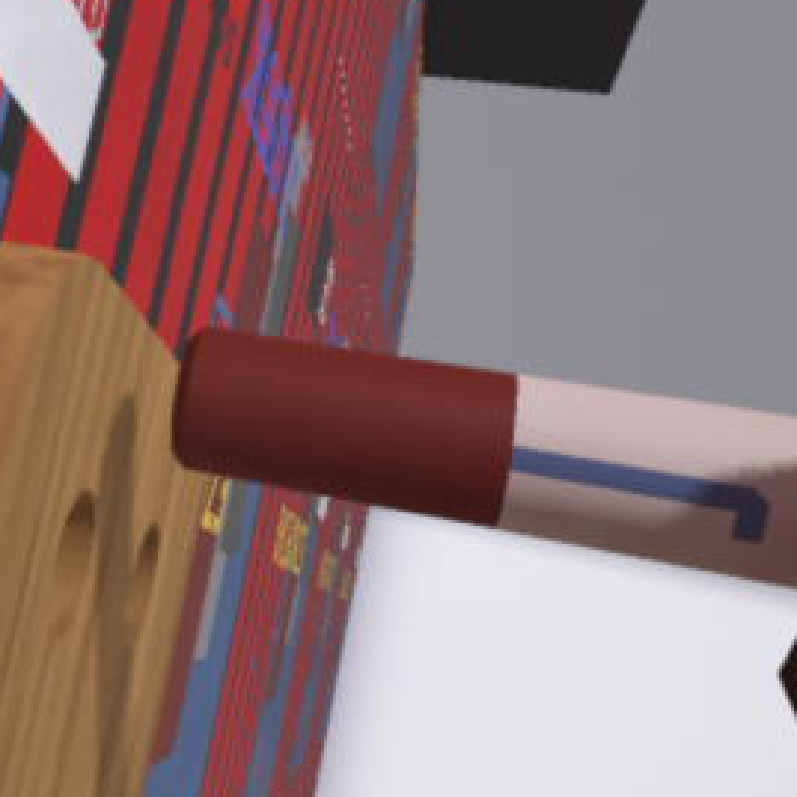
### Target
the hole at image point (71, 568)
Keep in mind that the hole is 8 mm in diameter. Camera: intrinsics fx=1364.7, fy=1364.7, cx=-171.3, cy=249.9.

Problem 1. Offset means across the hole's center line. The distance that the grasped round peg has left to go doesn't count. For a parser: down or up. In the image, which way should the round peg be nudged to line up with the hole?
down
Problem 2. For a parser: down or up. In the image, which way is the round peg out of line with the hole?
up
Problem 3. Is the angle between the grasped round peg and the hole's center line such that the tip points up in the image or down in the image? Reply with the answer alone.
down
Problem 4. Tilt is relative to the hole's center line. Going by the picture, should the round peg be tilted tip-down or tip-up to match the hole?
tip-up
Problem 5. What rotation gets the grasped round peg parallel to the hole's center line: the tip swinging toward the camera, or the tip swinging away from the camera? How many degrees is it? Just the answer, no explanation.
away, 2°
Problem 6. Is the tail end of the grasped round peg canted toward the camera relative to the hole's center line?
no
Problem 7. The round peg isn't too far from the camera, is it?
Yes, it is.
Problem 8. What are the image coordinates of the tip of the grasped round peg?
(182, 395)
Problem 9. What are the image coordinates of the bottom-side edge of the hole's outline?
(54, 650)
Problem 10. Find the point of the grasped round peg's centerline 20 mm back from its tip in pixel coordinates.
(637, 474)
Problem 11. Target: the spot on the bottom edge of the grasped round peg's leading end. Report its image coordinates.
(173, 453)
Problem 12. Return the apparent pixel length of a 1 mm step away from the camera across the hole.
4.6
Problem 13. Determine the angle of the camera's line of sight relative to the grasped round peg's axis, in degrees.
82°
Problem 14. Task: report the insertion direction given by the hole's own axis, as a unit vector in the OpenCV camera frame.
[-0.89, -0.16, 0.42]
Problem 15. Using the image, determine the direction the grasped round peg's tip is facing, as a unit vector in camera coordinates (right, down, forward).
[-0.91, -0.14, 0.39]
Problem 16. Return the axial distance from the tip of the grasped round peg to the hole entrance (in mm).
3.3 mm
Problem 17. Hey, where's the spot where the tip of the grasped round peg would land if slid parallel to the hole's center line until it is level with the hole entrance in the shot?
(119, 382)
